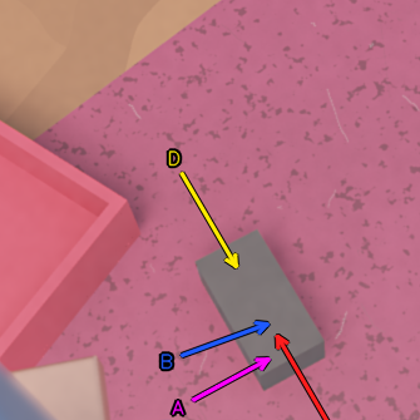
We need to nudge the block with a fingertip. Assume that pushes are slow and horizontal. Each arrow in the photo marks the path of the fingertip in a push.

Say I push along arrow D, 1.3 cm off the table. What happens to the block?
It slides along with almost no turn.
